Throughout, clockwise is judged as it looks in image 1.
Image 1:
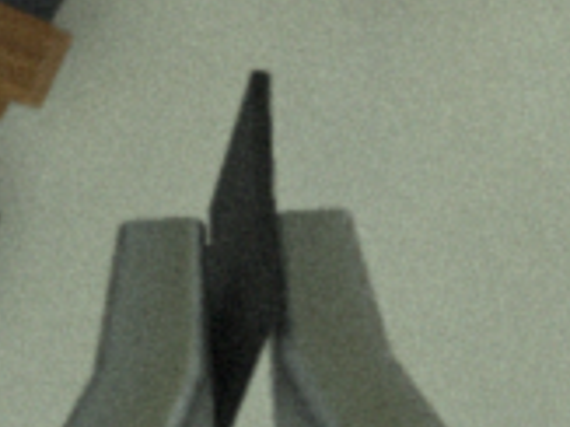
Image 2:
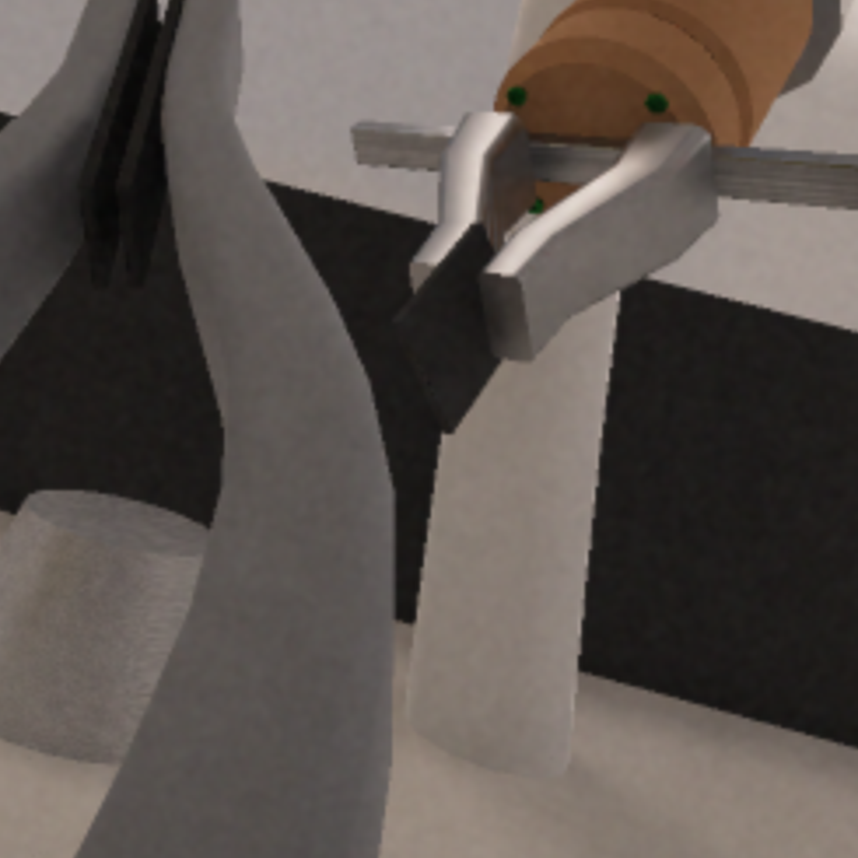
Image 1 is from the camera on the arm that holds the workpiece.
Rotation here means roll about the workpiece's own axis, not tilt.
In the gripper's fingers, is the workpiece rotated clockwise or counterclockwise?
clockwise
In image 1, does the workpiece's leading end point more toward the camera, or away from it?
away
